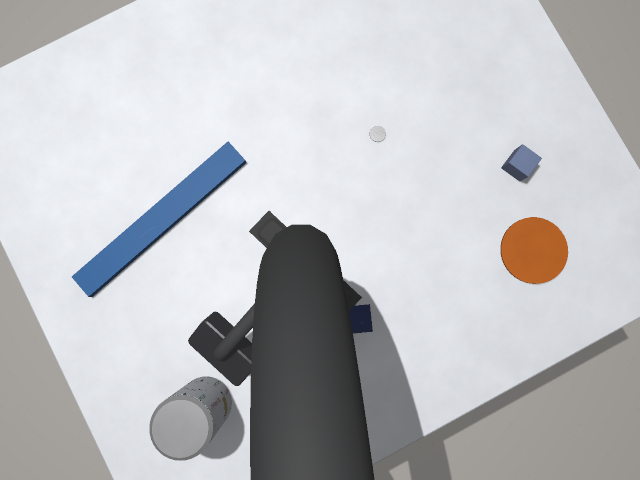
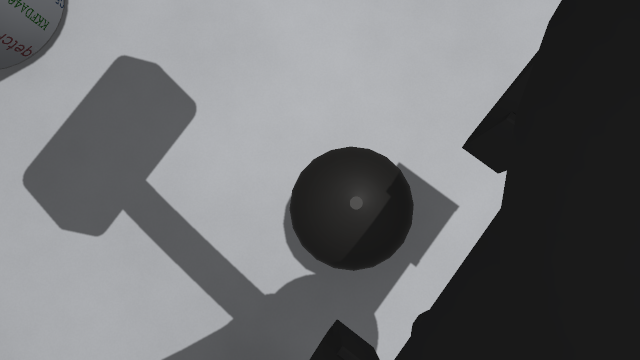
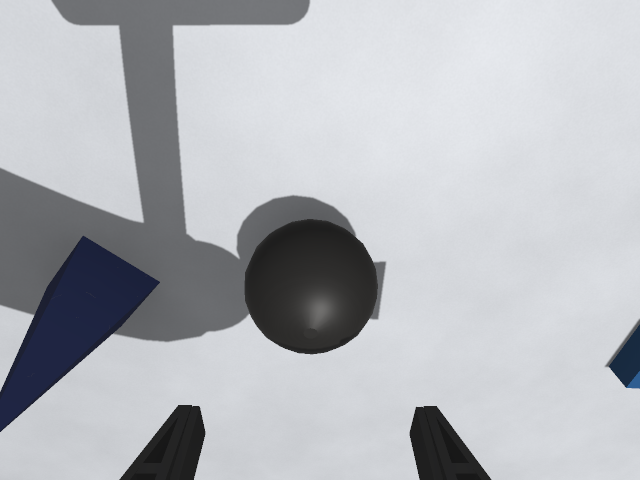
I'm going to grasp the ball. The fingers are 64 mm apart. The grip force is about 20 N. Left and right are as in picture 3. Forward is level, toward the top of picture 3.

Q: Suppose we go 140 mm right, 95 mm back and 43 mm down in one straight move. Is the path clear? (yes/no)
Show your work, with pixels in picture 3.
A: Path of the gripper's tip: (308, 419) to (573, 451)
Height above the table: 61 mm to 19 mm
Nothing is in the way.
Answer: yes
